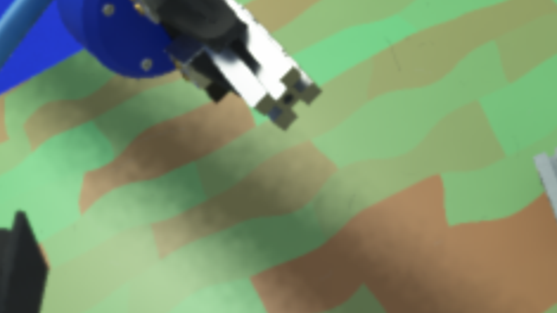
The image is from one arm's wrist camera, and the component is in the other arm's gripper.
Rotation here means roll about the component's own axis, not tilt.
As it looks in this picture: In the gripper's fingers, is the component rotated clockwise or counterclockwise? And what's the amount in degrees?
counterclockwise, 15.1°
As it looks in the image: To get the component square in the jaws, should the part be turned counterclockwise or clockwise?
clockwise
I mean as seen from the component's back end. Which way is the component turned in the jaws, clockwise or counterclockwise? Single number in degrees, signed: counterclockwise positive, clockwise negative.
-15.1
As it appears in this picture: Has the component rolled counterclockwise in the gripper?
yes
